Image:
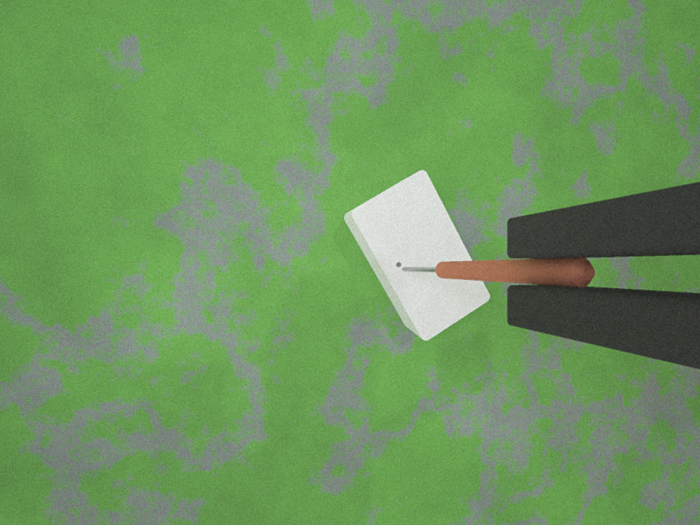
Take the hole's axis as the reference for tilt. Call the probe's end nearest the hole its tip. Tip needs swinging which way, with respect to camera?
Away from the camera.

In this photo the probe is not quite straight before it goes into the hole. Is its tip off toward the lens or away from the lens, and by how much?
Toward the lens, 5.1°

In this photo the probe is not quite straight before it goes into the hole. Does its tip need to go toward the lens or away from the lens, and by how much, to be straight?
Away from the lens, 5.1°

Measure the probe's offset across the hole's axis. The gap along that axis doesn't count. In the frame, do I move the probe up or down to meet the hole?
up

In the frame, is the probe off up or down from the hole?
down

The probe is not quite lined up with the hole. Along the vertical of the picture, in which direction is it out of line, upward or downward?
Downward

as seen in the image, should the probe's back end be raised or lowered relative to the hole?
it should be lowered.
